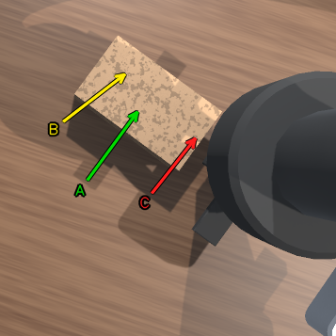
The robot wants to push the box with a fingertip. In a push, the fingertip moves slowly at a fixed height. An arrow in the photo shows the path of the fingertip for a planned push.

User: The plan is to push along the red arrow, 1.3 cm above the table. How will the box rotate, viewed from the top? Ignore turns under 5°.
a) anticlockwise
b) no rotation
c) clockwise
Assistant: a
